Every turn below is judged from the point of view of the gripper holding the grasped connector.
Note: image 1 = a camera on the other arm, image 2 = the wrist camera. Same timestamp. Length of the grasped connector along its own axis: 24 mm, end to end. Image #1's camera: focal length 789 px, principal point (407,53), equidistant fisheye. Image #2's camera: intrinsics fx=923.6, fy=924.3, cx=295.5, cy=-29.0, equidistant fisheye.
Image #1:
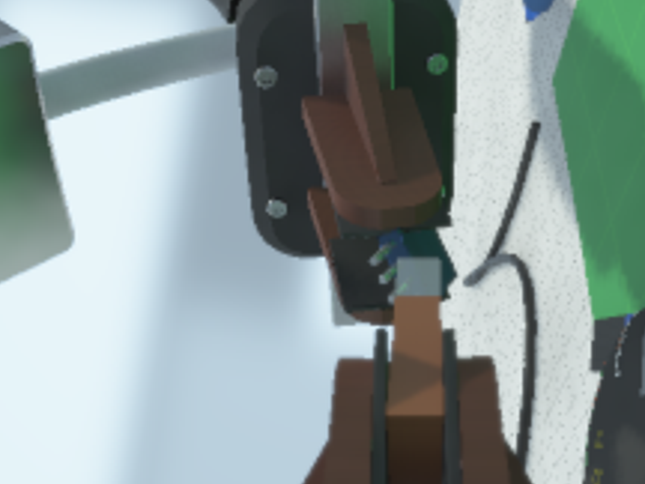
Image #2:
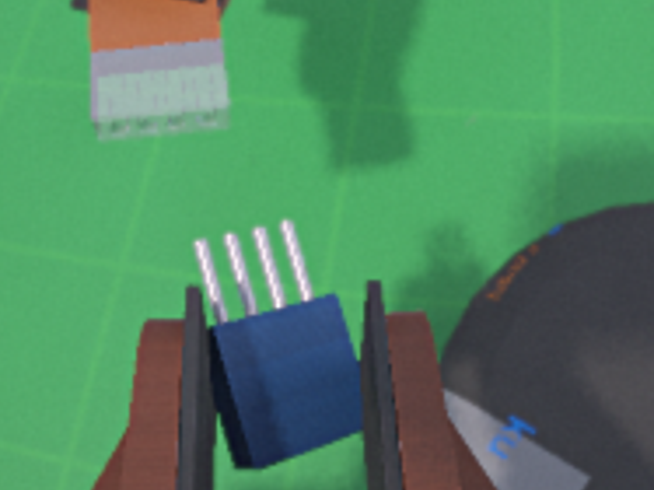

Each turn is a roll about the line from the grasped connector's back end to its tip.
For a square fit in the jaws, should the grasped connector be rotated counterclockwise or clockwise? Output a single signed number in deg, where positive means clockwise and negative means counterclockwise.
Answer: -32
